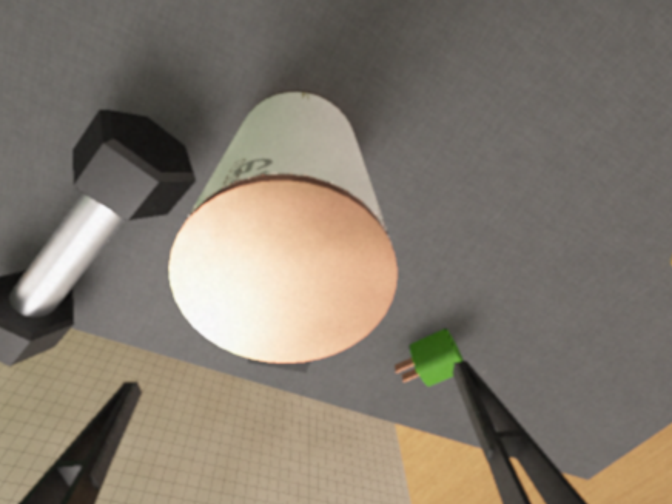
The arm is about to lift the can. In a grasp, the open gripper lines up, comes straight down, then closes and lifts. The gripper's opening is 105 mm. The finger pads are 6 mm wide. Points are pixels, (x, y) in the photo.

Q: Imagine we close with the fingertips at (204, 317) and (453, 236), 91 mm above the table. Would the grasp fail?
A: Yes
